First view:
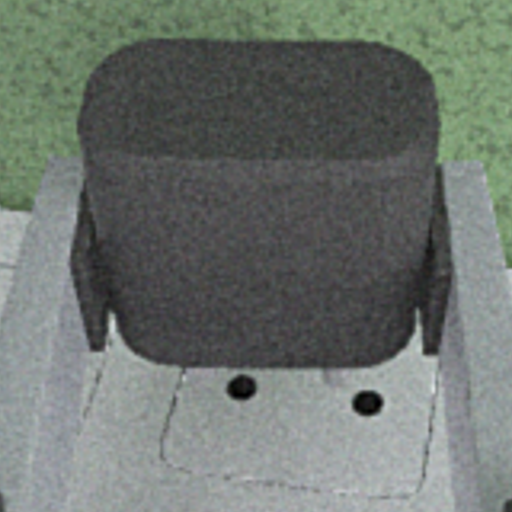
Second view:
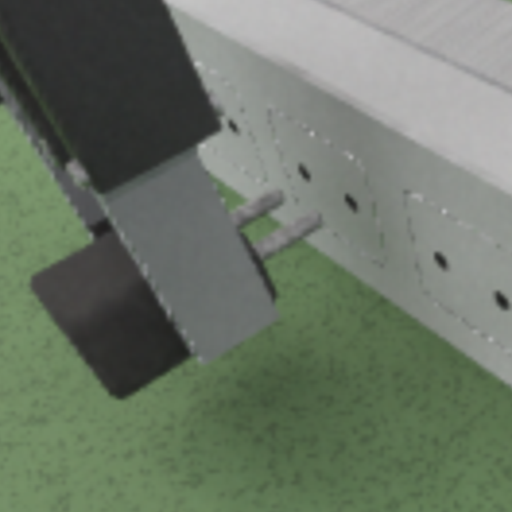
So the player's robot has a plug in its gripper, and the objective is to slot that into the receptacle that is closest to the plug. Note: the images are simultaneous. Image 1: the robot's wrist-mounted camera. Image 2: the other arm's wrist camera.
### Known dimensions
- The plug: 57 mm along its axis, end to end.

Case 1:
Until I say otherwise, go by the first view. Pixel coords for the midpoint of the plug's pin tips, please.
x=269, y=375
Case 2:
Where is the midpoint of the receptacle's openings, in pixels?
x=304, y=396
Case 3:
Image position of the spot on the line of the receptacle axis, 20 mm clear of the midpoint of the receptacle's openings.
x=292, y=329
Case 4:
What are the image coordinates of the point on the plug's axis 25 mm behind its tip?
x=264, y=275
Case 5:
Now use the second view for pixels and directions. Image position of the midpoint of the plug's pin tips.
x=299, y=205
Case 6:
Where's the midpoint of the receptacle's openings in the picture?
x=327, y=187
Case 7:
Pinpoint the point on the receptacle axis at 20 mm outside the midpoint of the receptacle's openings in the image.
x=257, y=229
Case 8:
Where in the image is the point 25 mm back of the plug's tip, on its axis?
x=204, y=261
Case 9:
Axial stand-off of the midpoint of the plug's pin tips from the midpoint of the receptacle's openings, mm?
10.0 mm
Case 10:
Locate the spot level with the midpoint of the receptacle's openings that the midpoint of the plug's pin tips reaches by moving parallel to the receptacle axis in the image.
x=334, y=184
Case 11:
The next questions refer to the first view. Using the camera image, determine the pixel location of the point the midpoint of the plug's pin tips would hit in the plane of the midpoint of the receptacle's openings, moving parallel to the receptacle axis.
x=275, y=407
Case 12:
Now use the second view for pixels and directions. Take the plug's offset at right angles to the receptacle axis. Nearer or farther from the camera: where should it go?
farther
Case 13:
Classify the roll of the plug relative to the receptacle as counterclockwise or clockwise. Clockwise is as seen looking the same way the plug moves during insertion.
Counterclockwise
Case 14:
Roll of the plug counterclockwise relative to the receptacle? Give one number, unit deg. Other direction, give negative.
11
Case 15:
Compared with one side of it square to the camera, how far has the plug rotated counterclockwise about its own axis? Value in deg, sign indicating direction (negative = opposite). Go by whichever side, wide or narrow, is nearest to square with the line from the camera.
-26
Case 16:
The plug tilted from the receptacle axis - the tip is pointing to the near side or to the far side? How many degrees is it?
5° to the near side
